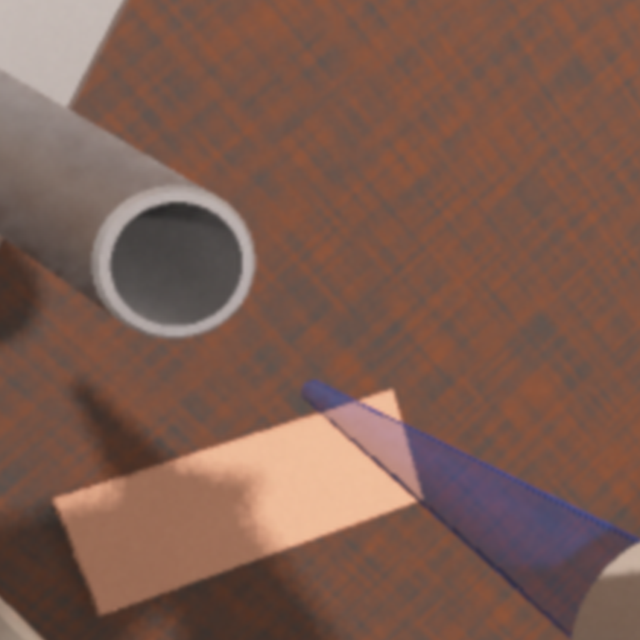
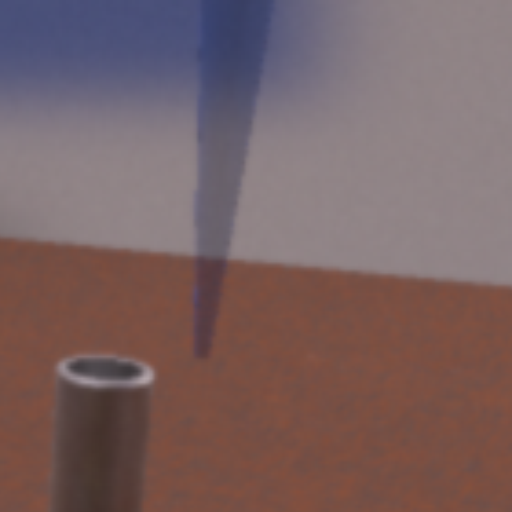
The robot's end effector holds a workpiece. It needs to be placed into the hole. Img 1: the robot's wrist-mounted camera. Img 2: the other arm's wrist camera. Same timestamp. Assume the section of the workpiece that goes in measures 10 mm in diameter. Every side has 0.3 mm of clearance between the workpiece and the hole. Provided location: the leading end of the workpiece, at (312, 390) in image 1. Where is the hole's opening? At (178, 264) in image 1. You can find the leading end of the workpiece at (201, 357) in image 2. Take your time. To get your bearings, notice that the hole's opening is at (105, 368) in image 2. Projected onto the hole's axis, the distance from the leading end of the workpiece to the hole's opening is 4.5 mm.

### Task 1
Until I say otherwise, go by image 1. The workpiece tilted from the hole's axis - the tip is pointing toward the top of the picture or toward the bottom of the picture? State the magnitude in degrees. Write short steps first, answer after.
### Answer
Tip at (312, 390)
30 mm back along its center line: (492, 512)
If it were straight, that would be at (492, 512)
The difference has a component of 0.0 px toward the bottom of the picture
At about 11.11 px/mm, that's 0.0 / 11.11 = 0.0 mm
Its tail end leans asin(0.0 / 30) = 0° that way
Final answer: 0 degrees

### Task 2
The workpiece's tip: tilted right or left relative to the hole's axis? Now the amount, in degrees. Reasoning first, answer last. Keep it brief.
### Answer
Tip at (312, 390)
30 mm back along its center line: (492, 512)
If it were straight, that would be at (492, 512)
The difference has a component of 0.0 px right
At about 12.32 px/mm, that's 0.0 / 12.32 = 0.0 mm
Its tail end leans asin(0.0 / 30) = 0° that way
Final answer: 0 degrees

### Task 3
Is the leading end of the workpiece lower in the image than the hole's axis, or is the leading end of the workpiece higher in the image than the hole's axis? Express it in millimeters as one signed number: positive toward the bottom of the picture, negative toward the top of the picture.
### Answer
12.5
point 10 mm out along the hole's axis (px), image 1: (232, 300)
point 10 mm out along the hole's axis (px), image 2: (110, 295)
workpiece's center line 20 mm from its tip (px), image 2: (217, 197)
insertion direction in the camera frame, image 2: [-0.07, 0.93, 0.36]
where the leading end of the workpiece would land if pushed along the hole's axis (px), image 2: (197, 390)
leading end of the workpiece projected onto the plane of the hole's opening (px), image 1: (288, 374)

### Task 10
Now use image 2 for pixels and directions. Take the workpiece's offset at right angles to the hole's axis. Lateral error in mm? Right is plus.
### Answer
12.3 mm

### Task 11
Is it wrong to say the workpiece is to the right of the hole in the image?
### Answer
No
